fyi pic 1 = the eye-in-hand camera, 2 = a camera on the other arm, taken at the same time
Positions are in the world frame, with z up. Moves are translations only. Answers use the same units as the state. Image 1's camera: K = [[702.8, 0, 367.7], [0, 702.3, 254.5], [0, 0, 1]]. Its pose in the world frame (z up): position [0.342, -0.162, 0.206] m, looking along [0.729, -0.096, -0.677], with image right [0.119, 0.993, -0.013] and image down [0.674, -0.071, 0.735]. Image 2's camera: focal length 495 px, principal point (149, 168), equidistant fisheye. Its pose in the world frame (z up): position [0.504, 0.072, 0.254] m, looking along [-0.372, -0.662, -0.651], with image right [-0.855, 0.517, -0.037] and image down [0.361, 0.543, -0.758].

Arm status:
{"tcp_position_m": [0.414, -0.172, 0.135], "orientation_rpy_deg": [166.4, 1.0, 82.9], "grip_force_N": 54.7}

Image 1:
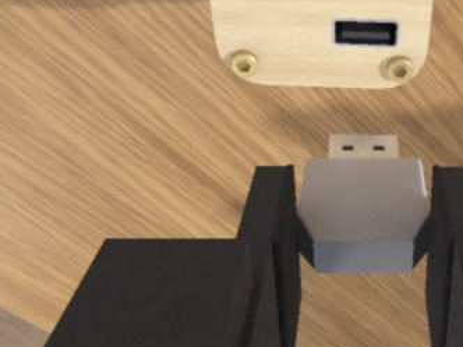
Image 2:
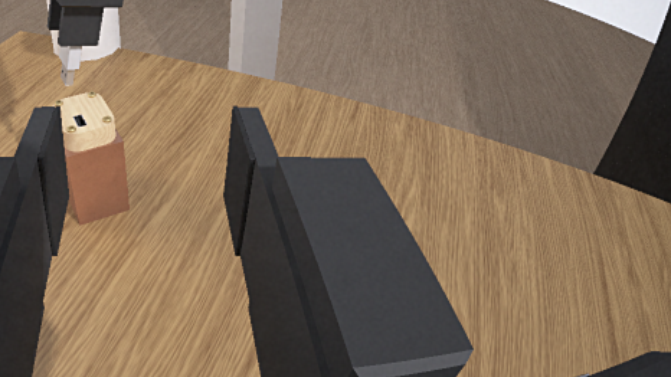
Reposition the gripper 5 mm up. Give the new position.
[0.414, -0.172, 0.140]

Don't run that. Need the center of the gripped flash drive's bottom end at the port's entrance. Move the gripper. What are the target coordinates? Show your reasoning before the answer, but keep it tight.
Now at [0.414, -0.172, 0.135]
Move by [-0.005, 0.000, -0.030]
x: 0.414 - 0.005 = 0.409
y: -0.172 + 0.000 = -0.172
z: 0.135 - 0.030 = 0.105
=> [0.409, -0.172, 0.105]
